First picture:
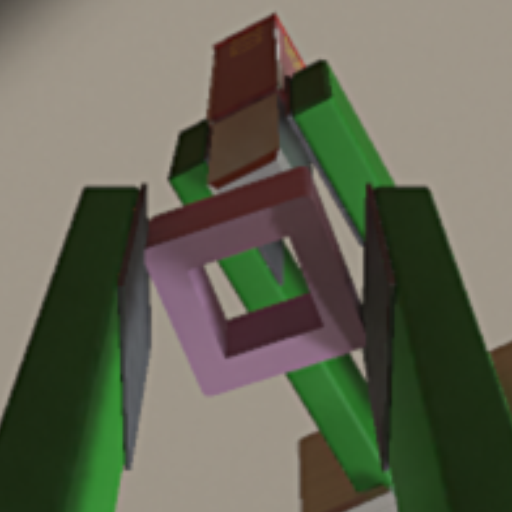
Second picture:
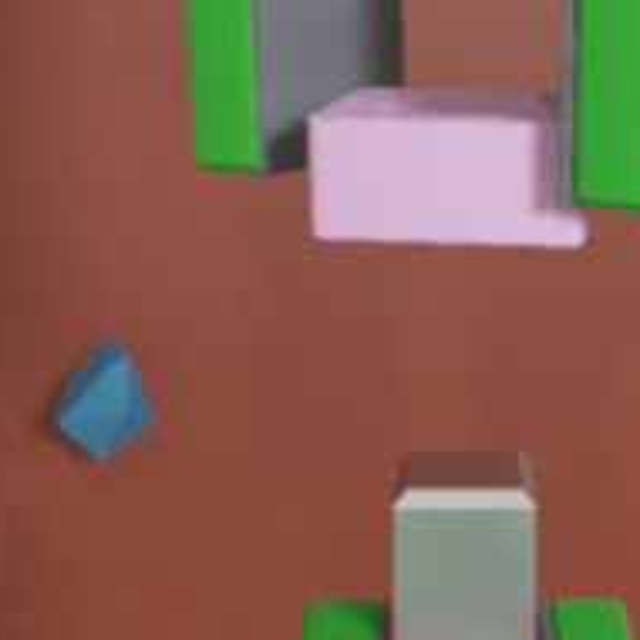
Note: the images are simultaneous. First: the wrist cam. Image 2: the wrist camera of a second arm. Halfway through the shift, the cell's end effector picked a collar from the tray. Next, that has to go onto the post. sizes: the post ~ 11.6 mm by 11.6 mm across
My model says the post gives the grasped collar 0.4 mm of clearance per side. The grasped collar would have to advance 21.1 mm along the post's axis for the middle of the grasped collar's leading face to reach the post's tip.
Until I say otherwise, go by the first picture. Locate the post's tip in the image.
x=263, y=202
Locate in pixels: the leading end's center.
x=256, y=262
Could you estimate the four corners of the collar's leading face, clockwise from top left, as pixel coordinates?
x=146, y=217, x=307, y=162, x=363, y=306, x=207, y=357
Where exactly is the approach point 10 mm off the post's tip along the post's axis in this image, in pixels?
x=263, y=233
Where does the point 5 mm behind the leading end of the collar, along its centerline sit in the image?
x=256, y=282
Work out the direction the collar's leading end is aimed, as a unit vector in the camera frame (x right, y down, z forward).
[0.01, -0.28, 0.96]
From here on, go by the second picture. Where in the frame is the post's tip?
x=464, y=470
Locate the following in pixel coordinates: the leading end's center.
x=463, y=217
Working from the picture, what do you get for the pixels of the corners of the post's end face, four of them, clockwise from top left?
x=410, y=450, x=518, y=450, x=522, y=490, x=406, y=490
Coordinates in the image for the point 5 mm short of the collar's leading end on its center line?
x=463, y=155
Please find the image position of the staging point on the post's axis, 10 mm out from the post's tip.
x=464, y=355
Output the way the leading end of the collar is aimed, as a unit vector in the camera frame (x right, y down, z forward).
[0.00, 0.95, 0.32]
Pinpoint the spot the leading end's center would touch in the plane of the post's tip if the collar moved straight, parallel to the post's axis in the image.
x=463, y=462
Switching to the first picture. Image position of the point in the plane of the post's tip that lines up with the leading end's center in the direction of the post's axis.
x=256, y=192
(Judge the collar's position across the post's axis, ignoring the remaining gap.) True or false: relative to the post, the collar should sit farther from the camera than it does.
True
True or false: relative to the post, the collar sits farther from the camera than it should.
False
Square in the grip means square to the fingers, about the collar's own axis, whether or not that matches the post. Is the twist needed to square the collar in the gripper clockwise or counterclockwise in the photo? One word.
clockwise
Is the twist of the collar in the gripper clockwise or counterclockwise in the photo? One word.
counterclockwise
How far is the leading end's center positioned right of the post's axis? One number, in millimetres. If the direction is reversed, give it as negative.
-1
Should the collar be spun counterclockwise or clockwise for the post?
Counterclockwise
